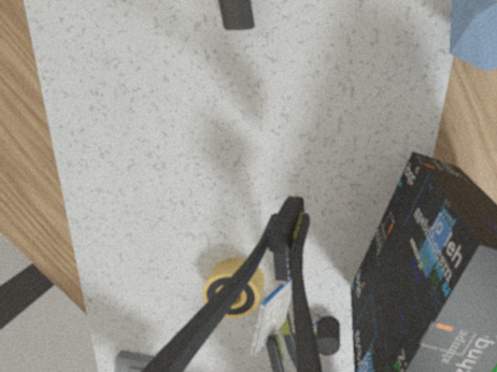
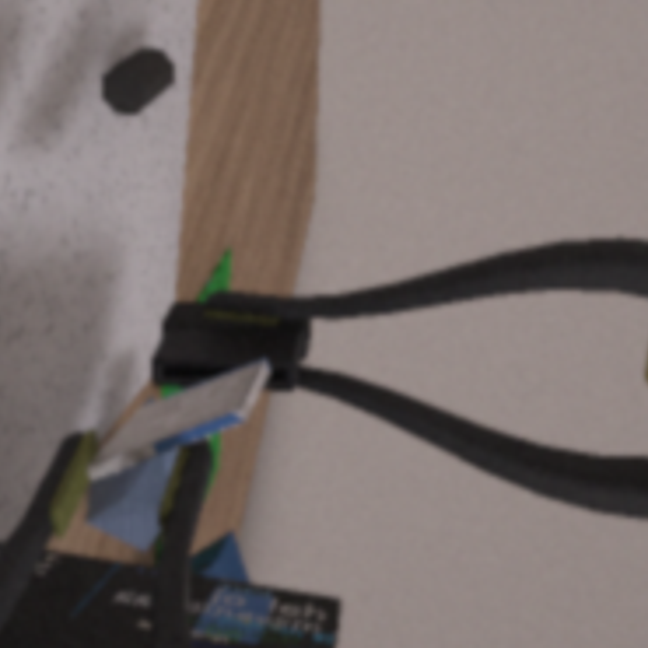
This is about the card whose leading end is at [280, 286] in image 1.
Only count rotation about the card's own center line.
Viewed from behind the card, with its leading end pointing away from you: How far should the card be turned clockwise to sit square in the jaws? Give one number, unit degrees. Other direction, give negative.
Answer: 23
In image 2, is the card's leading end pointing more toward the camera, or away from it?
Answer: away
